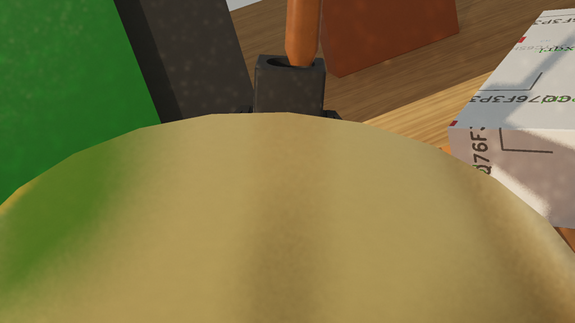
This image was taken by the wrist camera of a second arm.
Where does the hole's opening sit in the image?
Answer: (290, 62)
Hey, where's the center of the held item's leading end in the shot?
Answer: (300, 65)
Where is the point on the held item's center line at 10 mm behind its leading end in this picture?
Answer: (303, 24)
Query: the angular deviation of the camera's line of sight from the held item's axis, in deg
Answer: 84.4°
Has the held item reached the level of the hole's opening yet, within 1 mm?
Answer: Yes
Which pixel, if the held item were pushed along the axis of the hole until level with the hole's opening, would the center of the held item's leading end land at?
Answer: (300, 67)
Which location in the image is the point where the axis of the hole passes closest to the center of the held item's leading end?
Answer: (290, 60)
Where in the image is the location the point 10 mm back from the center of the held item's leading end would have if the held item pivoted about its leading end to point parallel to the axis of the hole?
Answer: (303, 25)
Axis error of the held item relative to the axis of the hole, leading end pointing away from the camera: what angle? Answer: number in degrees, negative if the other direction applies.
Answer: -9.7
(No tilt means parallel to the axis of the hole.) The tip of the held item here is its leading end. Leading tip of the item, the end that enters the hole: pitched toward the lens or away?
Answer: Toward the lens
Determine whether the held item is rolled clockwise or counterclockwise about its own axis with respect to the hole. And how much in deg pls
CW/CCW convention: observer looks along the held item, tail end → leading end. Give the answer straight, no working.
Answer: Counterclockwise, 30.2°
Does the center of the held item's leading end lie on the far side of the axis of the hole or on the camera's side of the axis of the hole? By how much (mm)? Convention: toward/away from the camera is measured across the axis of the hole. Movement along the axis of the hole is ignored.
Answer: Camera's side, 4 mm
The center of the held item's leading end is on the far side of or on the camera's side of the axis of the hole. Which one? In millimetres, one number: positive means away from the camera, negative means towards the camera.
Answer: -4
